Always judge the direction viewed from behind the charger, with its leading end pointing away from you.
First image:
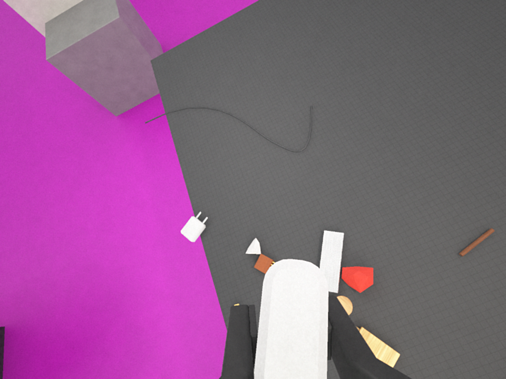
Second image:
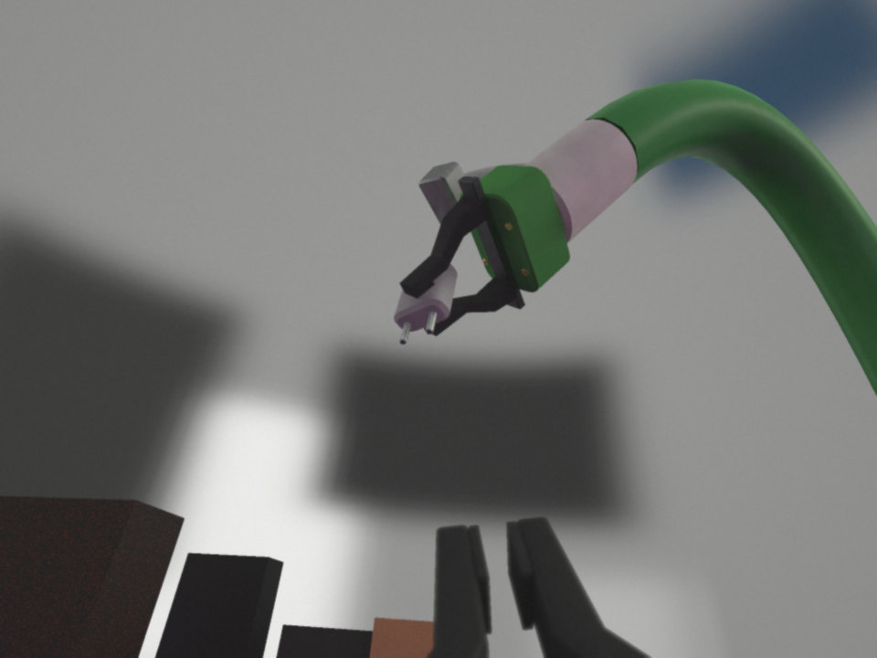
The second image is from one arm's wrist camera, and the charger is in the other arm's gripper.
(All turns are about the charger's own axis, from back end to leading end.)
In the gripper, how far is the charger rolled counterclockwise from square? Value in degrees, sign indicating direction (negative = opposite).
-12

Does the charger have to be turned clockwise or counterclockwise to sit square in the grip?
counterclockwise
